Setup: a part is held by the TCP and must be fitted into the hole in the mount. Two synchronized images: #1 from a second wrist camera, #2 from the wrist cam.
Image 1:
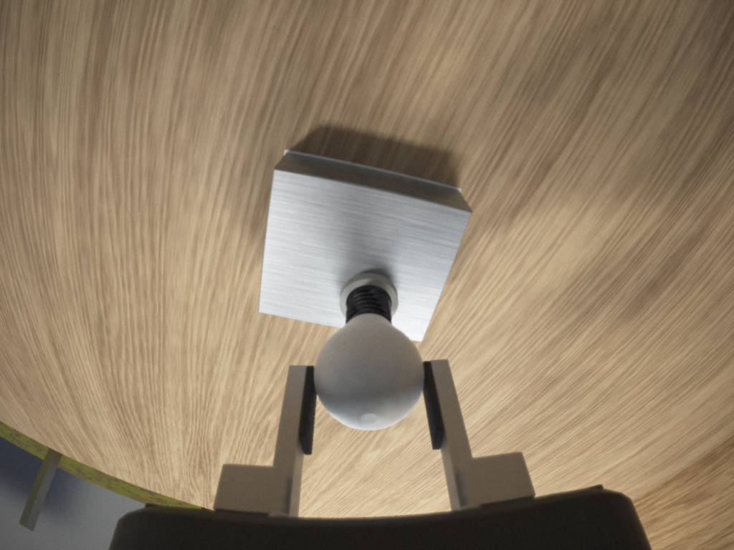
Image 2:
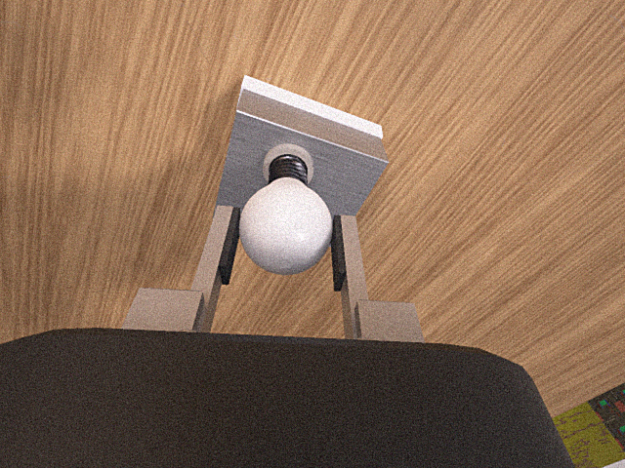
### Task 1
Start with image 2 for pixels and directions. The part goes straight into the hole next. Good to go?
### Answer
Yes. It's lined up and straight, so guide it straight in.
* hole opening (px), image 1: [368, 304]
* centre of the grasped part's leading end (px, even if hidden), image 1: [368, 304]
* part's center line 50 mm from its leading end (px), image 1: [369, 407]
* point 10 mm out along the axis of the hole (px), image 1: [369, 320]
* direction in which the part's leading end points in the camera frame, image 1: [0.00, -0.52, 0.85]
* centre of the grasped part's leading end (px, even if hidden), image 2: [288, 171]
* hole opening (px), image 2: [288, 171]
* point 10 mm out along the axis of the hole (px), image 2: [287, 184]
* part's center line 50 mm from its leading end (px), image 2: [285, 254]
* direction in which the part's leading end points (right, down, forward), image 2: [-0.03, -0.70, 0.71]
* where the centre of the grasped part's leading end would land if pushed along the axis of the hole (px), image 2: [288, 171]
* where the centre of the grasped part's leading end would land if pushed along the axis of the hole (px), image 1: [368, 304]
